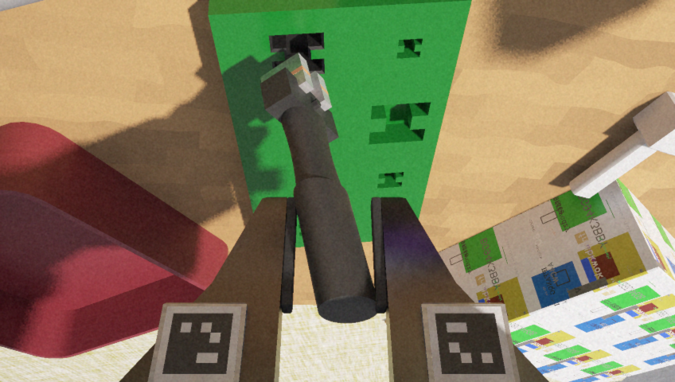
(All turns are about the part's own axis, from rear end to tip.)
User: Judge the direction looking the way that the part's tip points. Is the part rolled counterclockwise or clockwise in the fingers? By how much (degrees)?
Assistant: 31 degrees counterclockwise
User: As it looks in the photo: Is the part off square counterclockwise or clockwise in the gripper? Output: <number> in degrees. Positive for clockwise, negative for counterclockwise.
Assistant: -31
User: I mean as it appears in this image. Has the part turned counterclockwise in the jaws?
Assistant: Yes
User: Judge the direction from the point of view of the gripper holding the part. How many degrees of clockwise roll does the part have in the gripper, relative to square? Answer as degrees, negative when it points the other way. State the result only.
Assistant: -31
